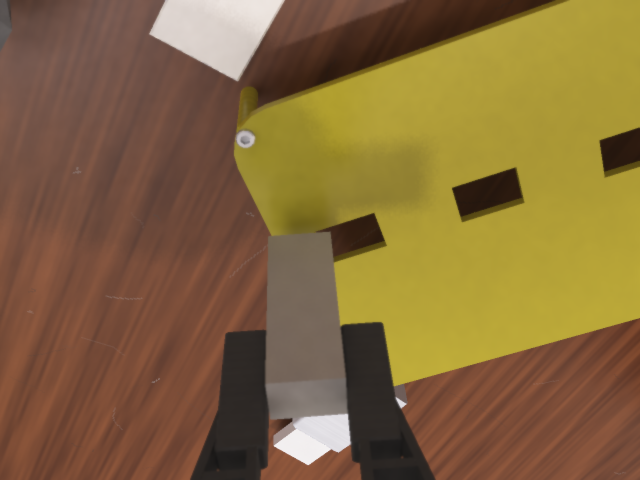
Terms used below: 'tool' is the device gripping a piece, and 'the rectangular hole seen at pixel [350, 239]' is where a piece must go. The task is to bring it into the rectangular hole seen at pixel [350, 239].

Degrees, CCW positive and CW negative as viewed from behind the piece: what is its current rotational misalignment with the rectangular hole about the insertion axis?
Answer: -17°
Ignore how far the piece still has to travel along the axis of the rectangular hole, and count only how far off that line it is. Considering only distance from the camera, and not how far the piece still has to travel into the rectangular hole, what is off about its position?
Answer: It is too close to the camera
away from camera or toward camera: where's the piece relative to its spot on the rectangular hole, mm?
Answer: toward camera, 4.1 mm
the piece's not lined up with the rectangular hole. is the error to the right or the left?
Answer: to the left
